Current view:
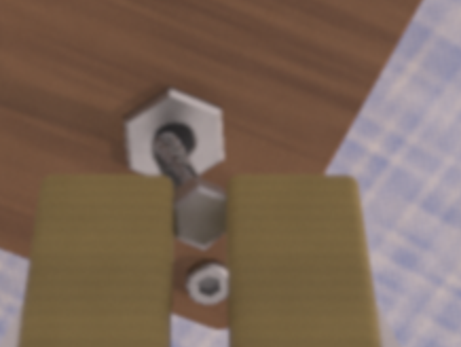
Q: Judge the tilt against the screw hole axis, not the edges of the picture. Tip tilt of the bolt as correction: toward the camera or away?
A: As correction, the tip should be tilted 12° toward the camera.
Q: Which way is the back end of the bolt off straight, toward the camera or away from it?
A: Toward the camera, by 12°.
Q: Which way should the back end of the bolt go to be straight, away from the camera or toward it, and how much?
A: Away from the camera, 12 degrees.
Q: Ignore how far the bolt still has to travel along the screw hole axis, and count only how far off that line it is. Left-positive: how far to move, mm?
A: -0.9 mm
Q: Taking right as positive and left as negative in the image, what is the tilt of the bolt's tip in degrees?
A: -8°
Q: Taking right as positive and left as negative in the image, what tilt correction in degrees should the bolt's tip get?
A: 8°
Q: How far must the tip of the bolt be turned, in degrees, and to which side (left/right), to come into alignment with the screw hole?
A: 8 degrees, right
